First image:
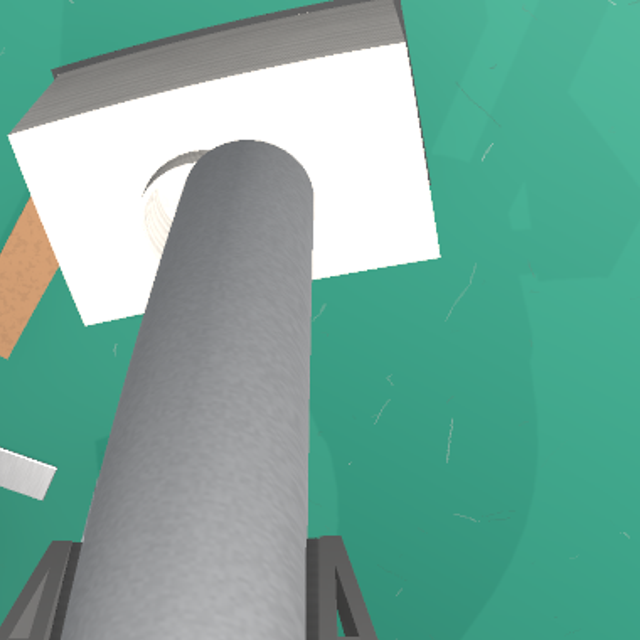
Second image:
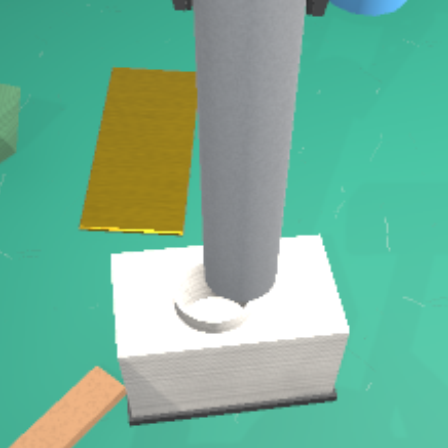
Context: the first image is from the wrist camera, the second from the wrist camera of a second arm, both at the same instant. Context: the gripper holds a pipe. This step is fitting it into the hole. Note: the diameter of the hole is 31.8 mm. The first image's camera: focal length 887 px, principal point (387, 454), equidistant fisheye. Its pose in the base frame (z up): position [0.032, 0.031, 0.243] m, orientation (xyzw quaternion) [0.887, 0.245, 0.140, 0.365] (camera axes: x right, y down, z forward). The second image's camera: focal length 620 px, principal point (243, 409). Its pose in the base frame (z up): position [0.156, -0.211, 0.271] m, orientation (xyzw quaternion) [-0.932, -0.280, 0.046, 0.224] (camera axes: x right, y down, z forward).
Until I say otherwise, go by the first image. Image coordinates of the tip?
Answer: (248, 200)
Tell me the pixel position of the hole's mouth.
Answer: (206, 228)
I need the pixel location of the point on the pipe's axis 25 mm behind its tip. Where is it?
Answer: (239, 251)
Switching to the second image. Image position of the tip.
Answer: (240, 273)
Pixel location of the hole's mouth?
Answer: (214, 289)
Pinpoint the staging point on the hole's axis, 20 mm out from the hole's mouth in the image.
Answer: (213, 255)
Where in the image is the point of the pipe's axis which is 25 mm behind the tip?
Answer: (241, 229)
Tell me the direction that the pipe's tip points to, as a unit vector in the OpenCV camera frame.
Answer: [-0.03, 0.50, 0.87]
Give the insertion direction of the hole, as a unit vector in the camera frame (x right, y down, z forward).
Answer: [-0.03, 0.51, 0.86]
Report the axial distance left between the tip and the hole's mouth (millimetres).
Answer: 2
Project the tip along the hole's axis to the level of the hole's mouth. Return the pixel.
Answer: (240, 276)
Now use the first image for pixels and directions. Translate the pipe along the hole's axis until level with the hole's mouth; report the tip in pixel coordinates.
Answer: (248, 197)
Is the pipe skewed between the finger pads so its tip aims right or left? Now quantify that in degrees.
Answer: 0°
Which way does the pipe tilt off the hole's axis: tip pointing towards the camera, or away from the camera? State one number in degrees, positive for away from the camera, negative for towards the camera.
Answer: 0
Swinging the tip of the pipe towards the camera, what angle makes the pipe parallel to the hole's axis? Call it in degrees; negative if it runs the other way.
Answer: 0
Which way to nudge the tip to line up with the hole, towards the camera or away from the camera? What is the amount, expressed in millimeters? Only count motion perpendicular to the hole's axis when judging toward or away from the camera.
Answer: 10 mm away
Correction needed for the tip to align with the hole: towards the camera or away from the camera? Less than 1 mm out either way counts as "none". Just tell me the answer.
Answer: away
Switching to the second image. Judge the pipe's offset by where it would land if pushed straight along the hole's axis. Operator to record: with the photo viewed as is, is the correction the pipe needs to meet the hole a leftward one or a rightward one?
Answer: Leftward
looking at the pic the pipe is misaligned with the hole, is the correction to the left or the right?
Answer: to the left
